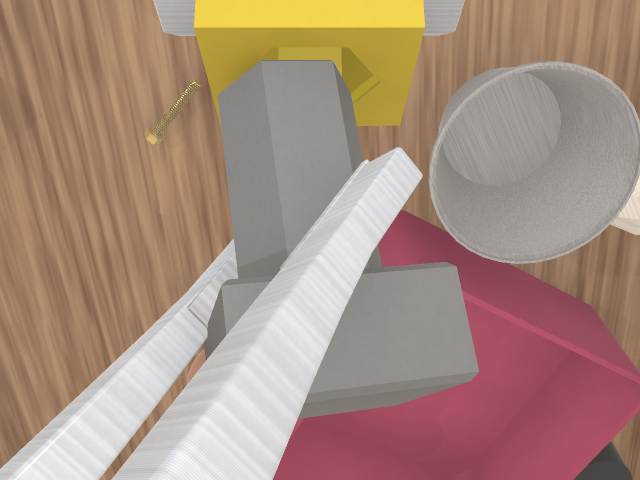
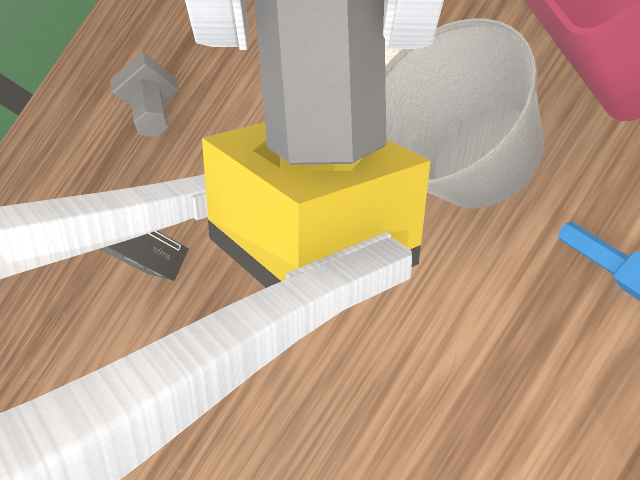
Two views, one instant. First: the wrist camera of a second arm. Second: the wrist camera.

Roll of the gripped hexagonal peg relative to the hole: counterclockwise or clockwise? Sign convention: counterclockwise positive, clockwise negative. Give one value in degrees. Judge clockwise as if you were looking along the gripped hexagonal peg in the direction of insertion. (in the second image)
-13
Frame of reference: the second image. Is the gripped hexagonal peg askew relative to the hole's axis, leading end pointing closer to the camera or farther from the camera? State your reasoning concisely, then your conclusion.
If it were straight, the gripped hexagonal peg would be seen about 66° from end-on
It's seen about 73° from end-on
Its rear end leans 73 - 66 = 7° farther from the camera, so its leading end points closer to the camera
=> Closer
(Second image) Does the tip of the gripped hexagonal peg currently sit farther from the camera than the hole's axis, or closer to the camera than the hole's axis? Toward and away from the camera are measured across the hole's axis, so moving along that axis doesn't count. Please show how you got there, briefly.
The second image: leading end at (326, 148), hole at (313, 148)
The first image: leading end at (285, 91), hole at (310, 82)
Let g be the gap along the axis, d the offset away from the second image's camera, and s the offset to the right in the second image
s ≈ 2.5 mm
In the second image it looks 0.1 mm out along the axis: 0.91 g + 0.4 d = 0.1
In the first image it looks -4.1 mm across the axis (right is positive): 0.8 d - 0.6 s = -4.1
Solving: g = 1.5 mm, d = -3.2 mm
=> Closer
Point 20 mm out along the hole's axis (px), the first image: (310, 193)
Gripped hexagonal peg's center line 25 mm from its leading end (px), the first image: (306, 231)
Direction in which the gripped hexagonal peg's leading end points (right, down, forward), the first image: [-0.15, -0.94, 0.30]
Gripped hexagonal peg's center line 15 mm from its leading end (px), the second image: (322, 69)
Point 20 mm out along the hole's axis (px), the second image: (314, 47)
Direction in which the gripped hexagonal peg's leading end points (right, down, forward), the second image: [0.05, 0.91, 0.42]
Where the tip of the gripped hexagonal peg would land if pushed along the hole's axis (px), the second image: (326, 156)
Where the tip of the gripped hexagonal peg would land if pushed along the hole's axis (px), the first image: (285, 83)
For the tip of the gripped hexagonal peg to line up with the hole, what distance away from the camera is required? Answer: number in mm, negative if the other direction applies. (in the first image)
-0.1
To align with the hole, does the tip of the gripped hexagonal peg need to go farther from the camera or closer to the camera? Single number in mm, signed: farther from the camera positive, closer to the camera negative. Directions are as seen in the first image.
-0.1
